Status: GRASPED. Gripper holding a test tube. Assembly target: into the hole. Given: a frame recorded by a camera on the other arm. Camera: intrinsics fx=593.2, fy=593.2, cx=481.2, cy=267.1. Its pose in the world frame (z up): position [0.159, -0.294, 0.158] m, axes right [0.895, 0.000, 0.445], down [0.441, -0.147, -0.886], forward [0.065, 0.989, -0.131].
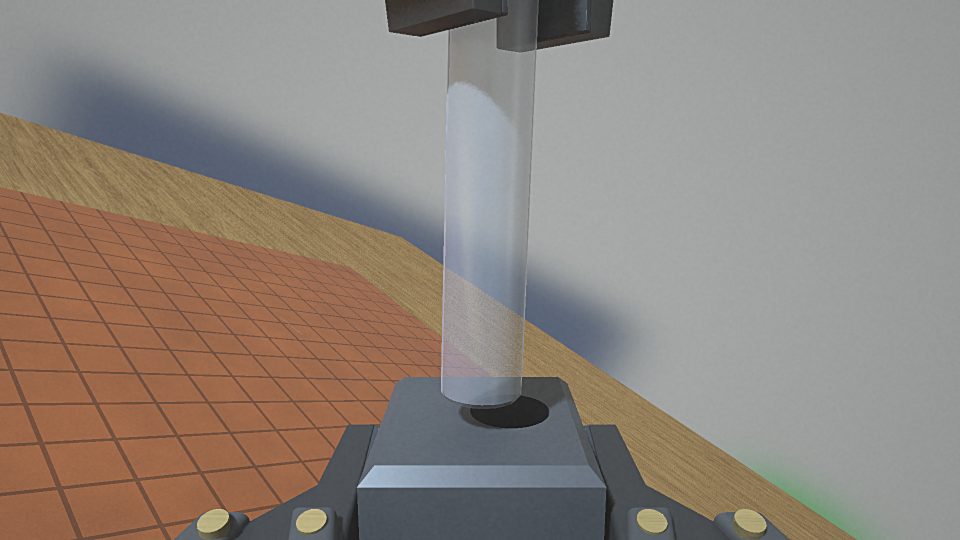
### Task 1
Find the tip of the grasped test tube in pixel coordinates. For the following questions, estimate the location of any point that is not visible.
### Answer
(481, 394)

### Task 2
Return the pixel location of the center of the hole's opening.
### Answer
(509, 410)

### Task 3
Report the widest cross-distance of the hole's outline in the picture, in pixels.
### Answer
79 px

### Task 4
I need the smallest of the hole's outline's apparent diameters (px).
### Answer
34 px

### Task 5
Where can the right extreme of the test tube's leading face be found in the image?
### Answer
(517, 395)

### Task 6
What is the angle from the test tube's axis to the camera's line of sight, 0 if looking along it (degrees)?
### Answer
68 deg

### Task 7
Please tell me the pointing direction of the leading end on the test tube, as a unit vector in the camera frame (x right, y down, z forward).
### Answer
[-0.03, 0.99, 0.16]

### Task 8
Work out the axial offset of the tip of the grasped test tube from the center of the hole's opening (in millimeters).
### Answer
5.4 mm

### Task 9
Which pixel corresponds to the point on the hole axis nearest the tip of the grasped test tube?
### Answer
(509, 384)

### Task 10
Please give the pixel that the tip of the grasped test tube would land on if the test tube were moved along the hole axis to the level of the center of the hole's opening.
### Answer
(481, 421)

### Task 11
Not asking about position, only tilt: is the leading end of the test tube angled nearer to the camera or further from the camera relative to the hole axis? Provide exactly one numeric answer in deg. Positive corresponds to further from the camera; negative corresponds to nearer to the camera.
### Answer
-1

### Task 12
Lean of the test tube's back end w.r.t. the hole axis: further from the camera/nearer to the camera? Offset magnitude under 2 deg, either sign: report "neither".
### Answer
neither

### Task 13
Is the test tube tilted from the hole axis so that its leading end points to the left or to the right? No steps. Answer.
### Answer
left

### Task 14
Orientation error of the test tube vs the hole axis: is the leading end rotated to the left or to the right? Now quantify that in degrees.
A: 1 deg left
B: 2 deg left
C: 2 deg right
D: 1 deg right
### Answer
B

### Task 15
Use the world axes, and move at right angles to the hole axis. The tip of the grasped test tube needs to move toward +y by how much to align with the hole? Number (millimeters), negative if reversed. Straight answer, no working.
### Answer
5.0

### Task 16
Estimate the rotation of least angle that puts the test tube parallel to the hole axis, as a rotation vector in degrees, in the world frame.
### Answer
[1, -2, 1]

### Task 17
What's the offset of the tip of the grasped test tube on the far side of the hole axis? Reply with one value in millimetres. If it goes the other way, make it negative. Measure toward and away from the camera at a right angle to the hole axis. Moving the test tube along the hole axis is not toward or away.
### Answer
-5.2

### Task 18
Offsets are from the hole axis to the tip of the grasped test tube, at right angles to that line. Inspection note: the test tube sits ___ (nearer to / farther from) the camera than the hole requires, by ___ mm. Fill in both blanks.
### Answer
Nearer to, 5.2 mm

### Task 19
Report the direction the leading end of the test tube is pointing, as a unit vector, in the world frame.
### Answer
[0.42, 0.02, -0.91]

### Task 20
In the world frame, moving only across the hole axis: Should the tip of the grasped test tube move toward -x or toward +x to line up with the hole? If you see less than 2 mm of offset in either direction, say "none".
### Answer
+x
